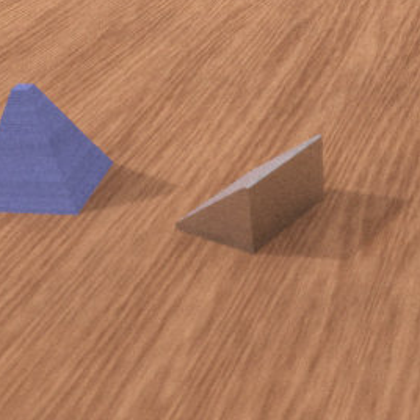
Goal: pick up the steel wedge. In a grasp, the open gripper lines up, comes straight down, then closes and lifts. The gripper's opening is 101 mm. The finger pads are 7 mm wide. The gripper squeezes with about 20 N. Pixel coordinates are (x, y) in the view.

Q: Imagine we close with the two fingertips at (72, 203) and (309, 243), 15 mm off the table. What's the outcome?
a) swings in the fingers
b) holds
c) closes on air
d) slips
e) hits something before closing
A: c
